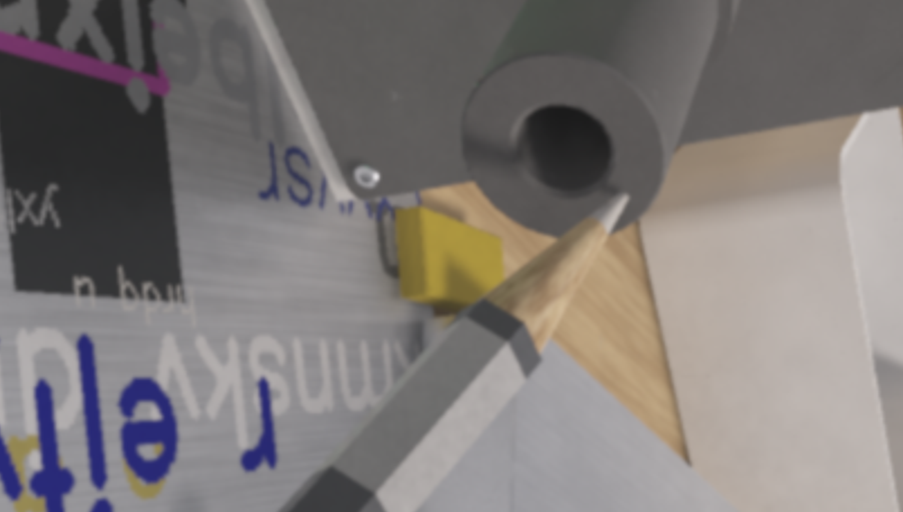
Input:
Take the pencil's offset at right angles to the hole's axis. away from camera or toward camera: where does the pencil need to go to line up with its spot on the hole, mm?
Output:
toward camera, 2.0 mm
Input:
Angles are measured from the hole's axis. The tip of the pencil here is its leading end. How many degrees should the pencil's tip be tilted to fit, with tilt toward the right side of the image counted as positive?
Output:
-16°
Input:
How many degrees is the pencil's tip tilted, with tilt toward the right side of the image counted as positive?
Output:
16°
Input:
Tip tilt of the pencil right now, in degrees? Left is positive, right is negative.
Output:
-16°
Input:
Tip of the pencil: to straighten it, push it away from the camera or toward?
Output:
Away
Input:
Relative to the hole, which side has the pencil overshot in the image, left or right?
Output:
Right
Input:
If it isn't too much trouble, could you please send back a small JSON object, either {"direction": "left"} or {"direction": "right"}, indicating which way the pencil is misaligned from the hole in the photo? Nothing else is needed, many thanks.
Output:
{"direction": "right"}
